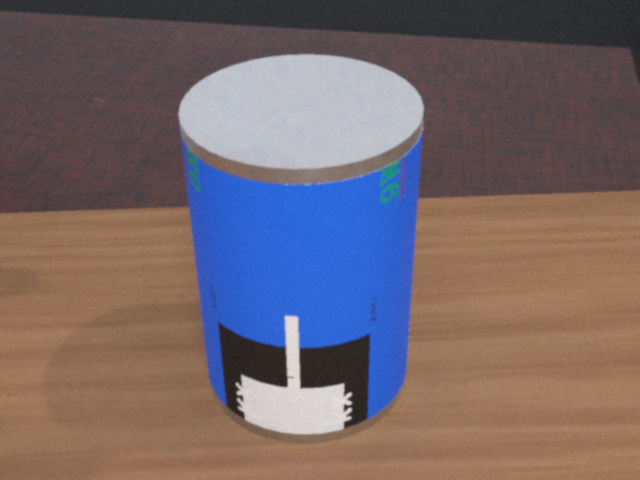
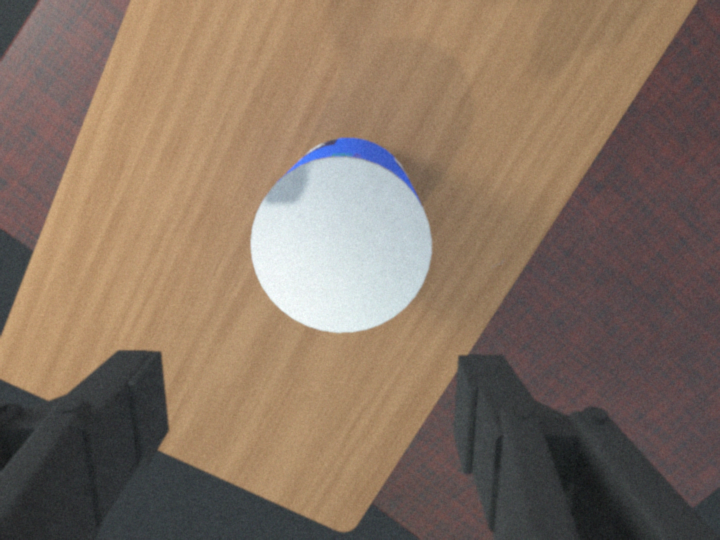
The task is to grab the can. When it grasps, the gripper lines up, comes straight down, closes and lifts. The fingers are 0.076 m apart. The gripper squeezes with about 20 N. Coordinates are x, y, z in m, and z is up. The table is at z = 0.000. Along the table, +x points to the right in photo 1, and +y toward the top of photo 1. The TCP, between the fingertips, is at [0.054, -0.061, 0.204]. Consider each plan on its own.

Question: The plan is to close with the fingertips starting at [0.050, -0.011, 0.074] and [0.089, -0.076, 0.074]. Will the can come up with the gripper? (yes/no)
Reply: no

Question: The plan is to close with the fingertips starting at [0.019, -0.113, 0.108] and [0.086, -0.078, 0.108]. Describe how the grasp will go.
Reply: It slips out as the fingers close.

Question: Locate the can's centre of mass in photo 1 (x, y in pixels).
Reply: [304, 250]

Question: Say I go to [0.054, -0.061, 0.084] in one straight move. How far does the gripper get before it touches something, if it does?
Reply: About 0.094 m

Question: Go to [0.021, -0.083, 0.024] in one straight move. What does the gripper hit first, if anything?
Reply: The can

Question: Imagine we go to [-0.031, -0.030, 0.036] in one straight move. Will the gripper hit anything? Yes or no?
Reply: Yes
